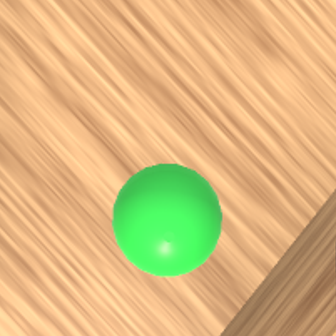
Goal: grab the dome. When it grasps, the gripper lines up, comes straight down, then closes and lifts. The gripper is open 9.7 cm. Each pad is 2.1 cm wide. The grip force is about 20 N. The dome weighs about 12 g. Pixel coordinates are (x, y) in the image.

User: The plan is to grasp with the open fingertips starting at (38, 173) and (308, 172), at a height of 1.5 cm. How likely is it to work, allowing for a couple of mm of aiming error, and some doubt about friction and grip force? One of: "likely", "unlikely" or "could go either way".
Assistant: unlikely
